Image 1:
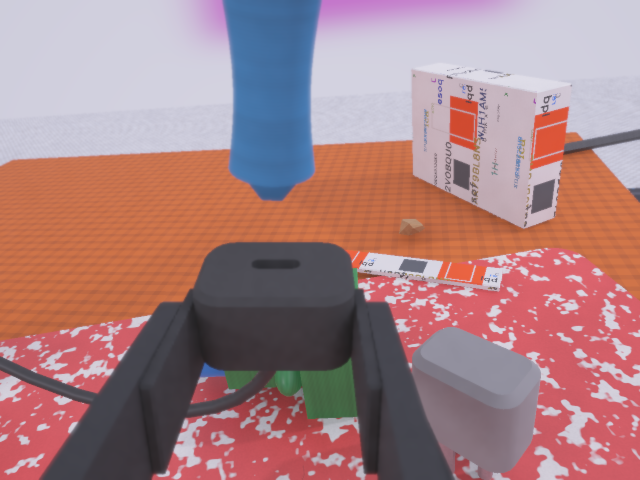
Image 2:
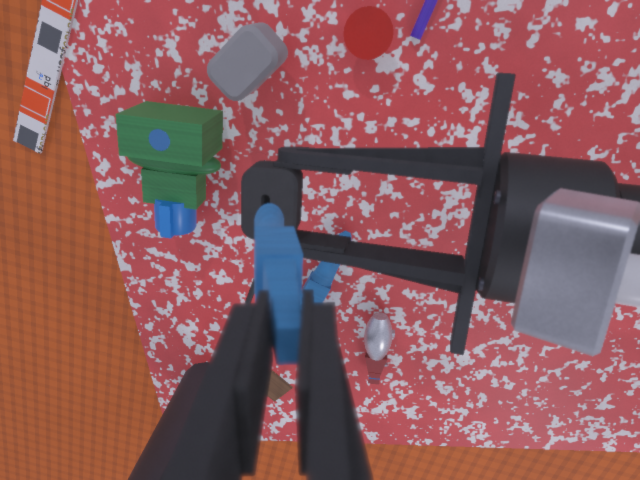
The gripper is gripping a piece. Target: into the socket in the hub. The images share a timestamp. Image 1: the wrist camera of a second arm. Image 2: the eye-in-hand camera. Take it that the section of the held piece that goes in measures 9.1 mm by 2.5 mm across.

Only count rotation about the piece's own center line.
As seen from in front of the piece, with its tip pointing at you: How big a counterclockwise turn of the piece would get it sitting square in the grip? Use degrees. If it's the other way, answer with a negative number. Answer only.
-4
